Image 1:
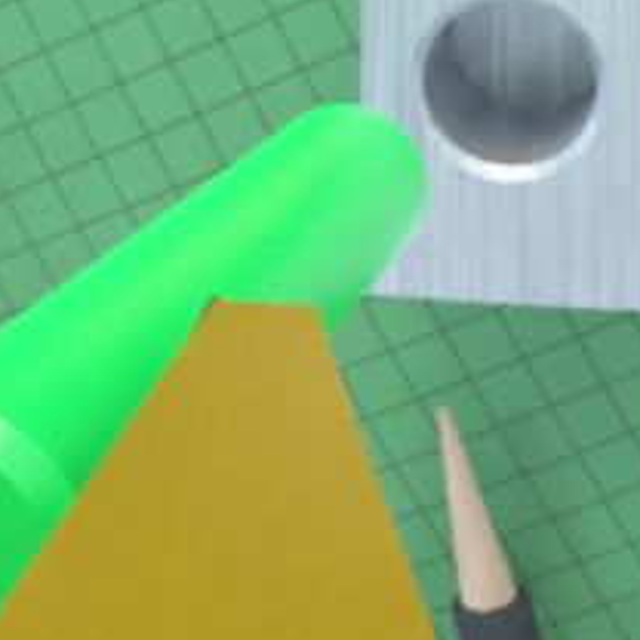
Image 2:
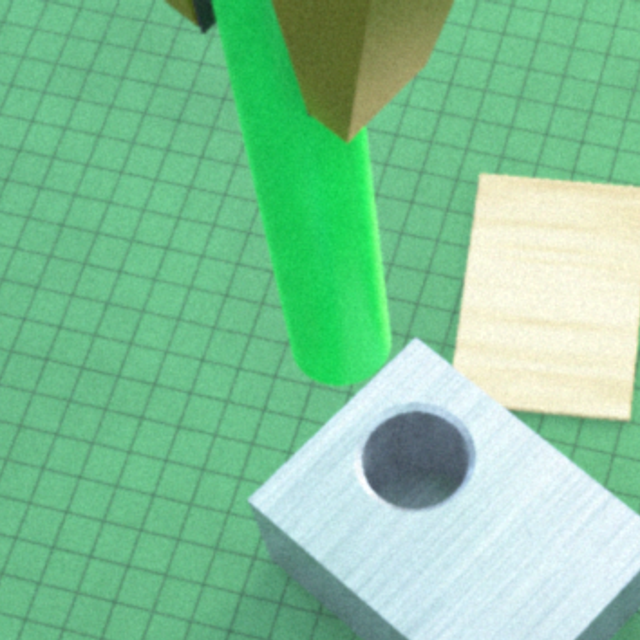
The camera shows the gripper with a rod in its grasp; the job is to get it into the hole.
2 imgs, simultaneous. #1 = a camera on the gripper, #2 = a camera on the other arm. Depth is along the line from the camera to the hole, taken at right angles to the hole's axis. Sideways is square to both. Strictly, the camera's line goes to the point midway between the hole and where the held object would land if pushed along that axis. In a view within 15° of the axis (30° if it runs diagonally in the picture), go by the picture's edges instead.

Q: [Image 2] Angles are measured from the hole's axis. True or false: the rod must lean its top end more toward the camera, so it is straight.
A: True
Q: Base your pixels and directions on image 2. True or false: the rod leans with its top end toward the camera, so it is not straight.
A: False
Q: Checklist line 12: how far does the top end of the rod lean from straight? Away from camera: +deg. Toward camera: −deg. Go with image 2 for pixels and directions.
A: 5°
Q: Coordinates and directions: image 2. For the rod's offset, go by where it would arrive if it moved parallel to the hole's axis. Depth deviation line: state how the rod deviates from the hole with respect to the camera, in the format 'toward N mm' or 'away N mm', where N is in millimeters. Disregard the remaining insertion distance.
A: away 8.1 mm
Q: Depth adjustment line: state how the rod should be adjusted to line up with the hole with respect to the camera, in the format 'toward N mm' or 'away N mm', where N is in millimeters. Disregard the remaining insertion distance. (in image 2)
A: toward 8.1 mm
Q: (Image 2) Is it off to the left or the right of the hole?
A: left
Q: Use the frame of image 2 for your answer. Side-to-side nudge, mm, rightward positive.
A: 10.3 mm
